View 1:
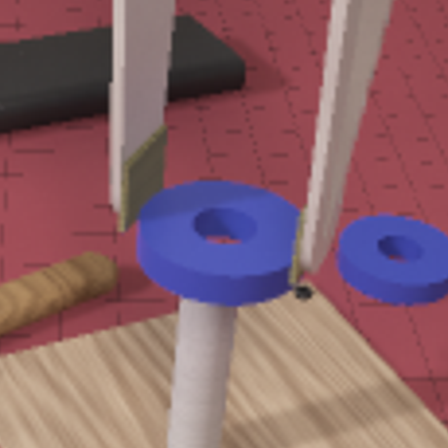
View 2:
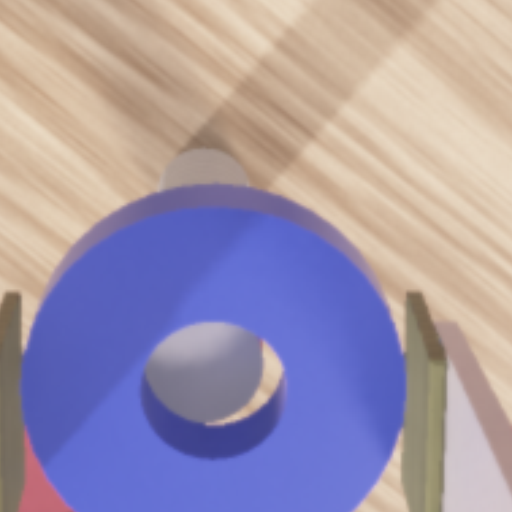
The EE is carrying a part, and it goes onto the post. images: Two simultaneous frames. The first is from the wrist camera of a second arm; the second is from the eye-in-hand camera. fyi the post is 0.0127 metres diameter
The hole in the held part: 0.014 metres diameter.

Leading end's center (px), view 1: (221, 255)
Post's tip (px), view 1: (214, 259)
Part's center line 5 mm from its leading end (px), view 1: (223, 236)
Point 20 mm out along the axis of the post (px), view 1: (222, 178)
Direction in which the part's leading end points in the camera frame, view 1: [-0.07, 0.77, 0.63]
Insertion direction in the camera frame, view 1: [-0.07, 0.77, 0.63]
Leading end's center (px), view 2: (213, 358)
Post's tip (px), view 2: (200, 364)
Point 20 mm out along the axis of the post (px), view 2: (198, 459)
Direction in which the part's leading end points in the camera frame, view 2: [0.00, -0.20, 0.98]
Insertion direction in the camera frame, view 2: [0.00, -0.20, 0.98]
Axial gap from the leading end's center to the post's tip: 1 mm
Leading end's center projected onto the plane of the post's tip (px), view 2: (213, 355)
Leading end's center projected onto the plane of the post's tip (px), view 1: (221, 258)
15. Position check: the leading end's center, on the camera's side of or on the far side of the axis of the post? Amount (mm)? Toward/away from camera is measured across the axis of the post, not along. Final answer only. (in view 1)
Far side, 1 mm
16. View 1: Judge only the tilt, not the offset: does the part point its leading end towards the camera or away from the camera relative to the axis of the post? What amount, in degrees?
0 degrees
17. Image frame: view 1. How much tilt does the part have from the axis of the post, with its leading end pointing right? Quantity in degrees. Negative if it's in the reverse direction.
0
